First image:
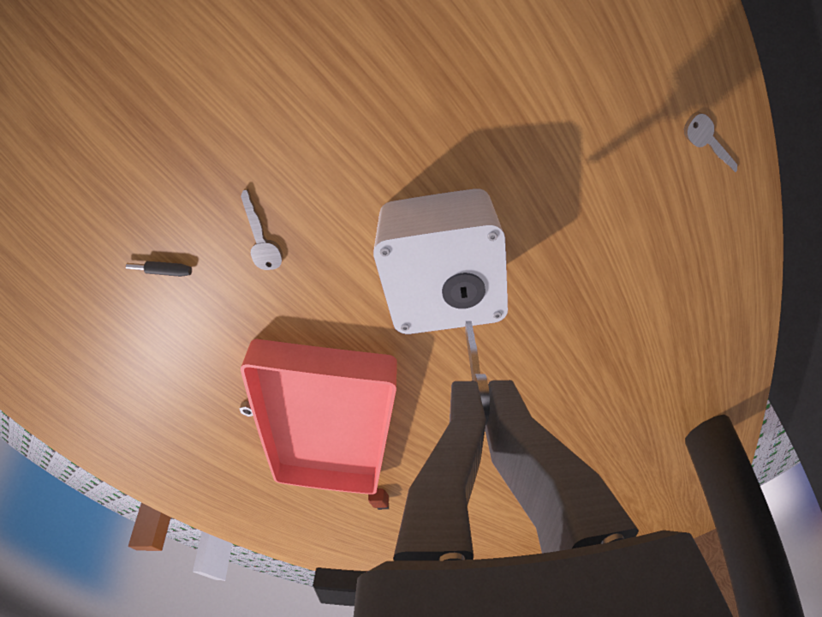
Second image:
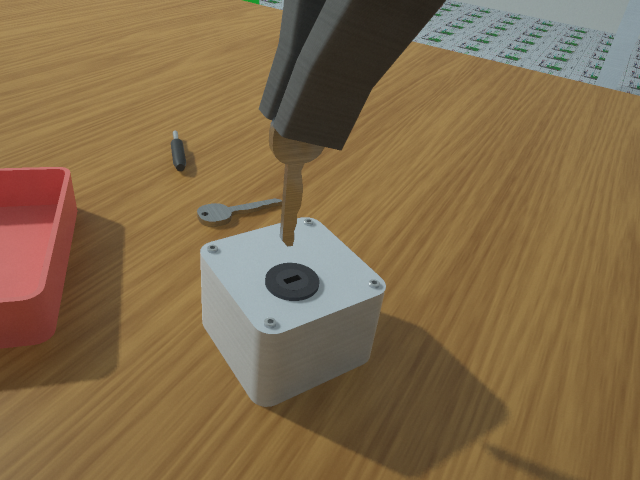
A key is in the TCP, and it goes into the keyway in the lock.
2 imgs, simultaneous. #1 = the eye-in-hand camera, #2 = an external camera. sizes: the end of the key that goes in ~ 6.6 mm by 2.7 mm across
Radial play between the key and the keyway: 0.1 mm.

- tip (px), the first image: (468, 322)
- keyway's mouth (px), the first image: (463, 292)
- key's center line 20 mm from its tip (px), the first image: (473, 355)
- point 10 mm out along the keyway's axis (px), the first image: (466, 306)
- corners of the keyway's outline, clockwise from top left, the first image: (460, 287), (466, 286), (467, 297), (461, 298)
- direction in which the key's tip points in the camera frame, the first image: [-0.01, -0.66, 0.75]
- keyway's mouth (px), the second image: (292, 279)
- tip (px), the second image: (288, 244)
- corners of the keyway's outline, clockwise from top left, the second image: (282, 279), (297, 274), (302, 279), (286, 284)
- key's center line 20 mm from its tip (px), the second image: (293, 196)
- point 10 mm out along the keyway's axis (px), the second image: (294, 258)
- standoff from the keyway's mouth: 17.7 mm
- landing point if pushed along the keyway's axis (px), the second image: (285, 281)
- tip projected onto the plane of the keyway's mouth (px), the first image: (464, 297)

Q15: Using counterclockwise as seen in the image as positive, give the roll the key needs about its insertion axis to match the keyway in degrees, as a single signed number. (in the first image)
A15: 10.0

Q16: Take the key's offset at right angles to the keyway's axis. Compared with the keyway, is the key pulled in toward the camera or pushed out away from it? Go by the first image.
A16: Pushed out

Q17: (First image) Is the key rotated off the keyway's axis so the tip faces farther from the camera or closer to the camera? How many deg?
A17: 0.2° closer

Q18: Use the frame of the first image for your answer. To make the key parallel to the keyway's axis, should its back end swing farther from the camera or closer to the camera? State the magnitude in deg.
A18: 0.2° closer

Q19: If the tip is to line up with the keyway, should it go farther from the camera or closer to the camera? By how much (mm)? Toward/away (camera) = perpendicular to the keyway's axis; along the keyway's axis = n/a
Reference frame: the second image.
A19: 1.7 mm farther

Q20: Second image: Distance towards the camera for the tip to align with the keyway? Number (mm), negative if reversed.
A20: -1.7
